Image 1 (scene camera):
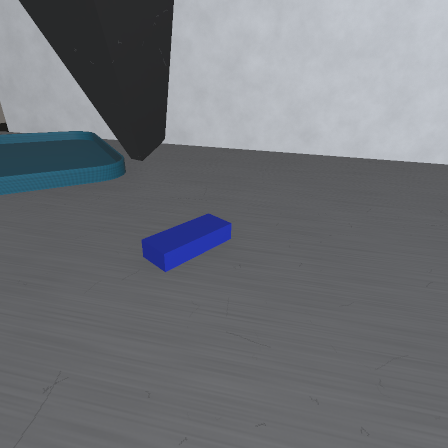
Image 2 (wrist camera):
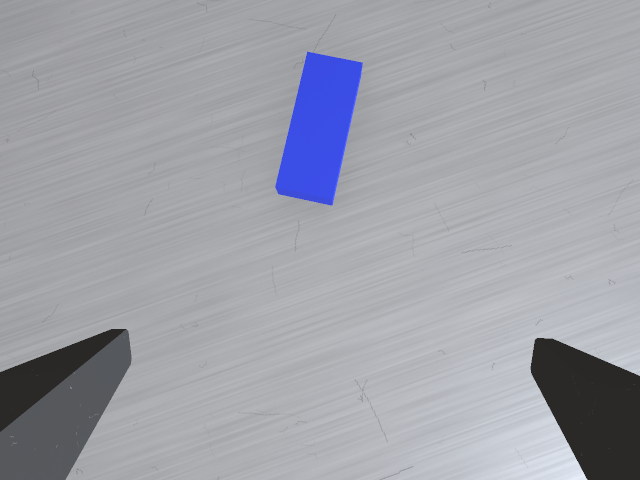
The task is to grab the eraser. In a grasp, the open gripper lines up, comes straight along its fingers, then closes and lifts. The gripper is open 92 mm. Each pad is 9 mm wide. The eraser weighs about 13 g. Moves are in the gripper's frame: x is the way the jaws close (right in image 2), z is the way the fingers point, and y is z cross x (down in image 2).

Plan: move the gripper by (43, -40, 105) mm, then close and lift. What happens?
A finger hits the eraser on the way in.

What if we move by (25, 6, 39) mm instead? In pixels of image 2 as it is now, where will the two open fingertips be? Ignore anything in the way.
(264, 300) and (564, 306)

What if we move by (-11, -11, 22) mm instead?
(117, 267) and (464, 274)

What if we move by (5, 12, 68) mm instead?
(220, 282) and (470, 287)
